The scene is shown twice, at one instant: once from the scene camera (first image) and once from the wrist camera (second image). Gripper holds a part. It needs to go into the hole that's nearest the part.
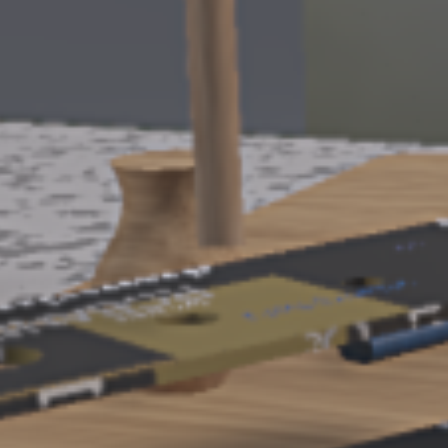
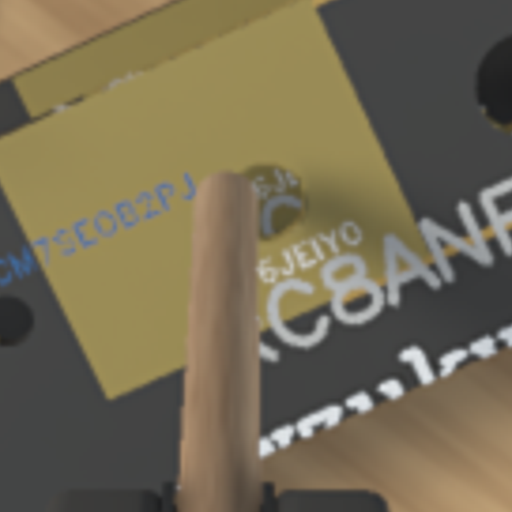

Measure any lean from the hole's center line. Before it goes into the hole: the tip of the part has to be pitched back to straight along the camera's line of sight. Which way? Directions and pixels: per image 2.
Away from the lens
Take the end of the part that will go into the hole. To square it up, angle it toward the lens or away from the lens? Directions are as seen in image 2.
Away from the lens
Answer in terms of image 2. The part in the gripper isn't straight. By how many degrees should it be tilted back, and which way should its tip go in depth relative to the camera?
8°, tip away from the camera
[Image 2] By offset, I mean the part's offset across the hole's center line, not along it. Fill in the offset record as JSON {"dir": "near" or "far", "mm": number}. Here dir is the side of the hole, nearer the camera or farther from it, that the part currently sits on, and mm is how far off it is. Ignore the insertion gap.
{"dir": "near", "mm": 3}
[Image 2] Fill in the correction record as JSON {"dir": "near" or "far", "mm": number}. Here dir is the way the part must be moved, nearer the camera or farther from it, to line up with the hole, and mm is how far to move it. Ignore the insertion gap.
{"dir": "far", "mm": 3}
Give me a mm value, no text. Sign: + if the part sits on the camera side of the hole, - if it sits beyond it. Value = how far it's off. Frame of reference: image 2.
3
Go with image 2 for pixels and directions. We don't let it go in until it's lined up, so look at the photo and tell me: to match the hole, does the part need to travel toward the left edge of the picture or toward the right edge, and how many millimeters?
Toward the right edge, 3 mm
